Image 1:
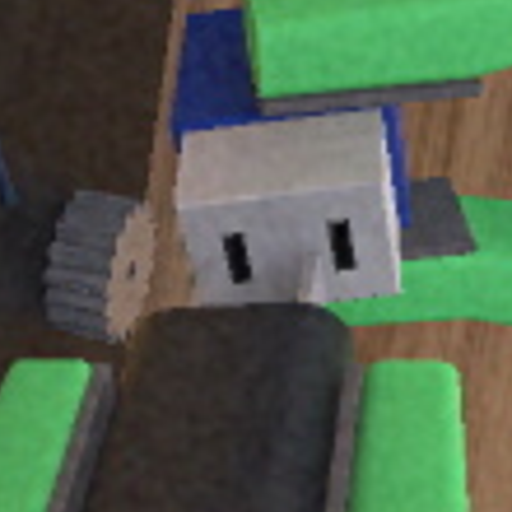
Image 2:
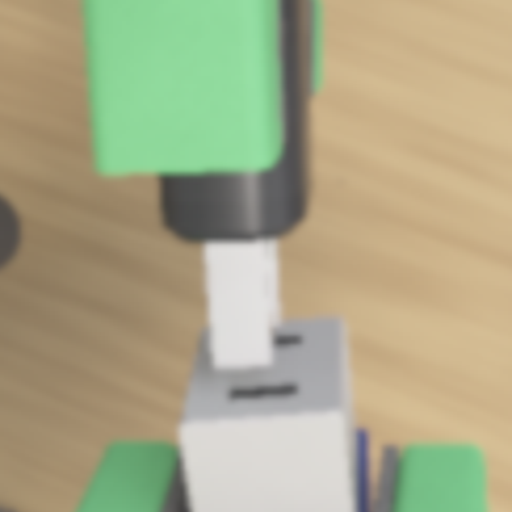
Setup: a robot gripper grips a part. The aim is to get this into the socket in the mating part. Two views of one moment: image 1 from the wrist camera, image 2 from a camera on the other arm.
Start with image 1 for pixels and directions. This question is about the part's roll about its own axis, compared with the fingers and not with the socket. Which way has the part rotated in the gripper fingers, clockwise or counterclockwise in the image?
Counterclockwise

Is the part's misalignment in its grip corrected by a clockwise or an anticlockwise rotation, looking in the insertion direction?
Clockwise

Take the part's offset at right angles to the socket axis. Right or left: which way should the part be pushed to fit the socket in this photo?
It should be pushed to the right.

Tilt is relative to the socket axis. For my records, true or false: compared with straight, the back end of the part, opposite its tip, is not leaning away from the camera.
True

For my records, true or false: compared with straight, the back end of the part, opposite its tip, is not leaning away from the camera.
True

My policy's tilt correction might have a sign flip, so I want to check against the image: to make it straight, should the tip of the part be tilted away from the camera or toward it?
The tip should be tilted toward the camera.

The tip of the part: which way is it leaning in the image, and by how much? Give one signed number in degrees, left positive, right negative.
-5.9°

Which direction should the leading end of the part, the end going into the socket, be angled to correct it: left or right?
left

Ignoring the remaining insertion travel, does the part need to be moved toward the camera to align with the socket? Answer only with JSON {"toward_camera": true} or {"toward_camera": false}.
{"toward_camera": true}
